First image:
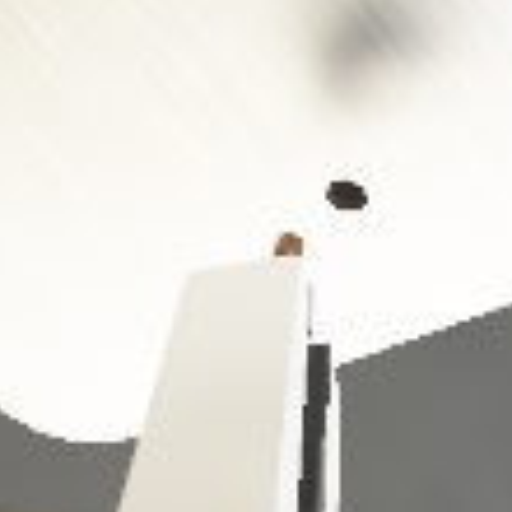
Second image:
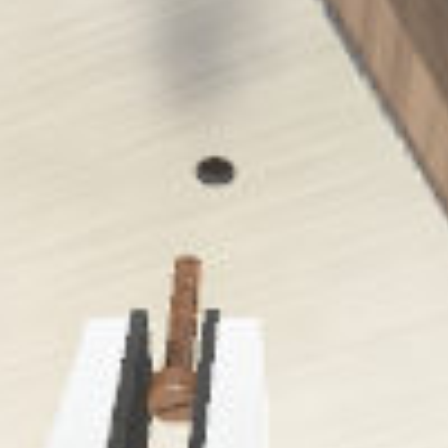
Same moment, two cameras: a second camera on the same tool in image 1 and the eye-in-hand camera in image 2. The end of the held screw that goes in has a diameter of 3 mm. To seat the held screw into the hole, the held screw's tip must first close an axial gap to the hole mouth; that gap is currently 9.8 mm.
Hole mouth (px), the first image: (346, 196)
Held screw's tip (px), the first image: (291, 243)
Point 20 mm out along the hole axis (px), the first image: (304, 341)
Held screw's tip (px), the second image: (188, 264)
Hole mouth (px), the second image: (215, 172)
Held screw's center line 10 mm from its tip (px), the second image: (180, 344)
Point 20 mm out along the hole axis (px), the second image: (208, 323)
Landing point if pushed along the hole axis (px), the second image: (192, 193)
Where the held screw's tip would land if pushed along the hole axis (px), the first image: (312, 177)

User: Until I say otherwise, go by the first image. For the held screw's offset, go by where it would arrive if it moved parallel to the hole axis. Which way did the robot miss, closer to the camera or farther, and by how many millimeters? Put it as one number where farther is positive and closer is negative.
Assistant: -1.1 mm

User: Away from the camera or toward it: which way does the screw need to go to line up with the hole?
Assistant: away

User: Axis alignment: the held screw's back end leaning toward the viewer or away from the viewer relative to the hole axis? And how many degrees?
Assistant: Unclear from this view: probably between 21° toward and 30° away. I'd look again from closer, or from another side.

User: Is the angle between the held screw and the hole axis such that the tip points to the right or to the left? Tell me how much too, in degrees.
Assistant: Can't tell exactly from this view: somewhere between 36° left and 15° right. A closer look or another angle would help.
